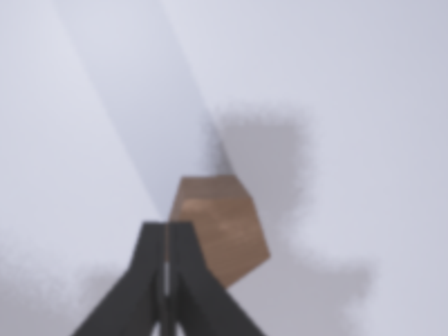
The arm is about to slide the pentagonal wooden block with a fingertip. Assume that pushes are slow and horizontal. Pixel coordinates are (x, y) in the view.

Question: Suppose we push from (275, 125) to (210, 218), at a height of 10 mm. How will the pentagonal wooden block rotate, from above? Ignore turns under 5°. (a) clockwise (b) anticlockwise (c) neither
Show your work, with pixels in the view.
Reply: In the view, it goes mostly down.
The center of mass is at (213, 226). Projected to the push's height, it's at (210, 218).
The push's line passes through the center of mass.
Pushing down, through the center of mass, slides it with almost no turn.
Answer: c
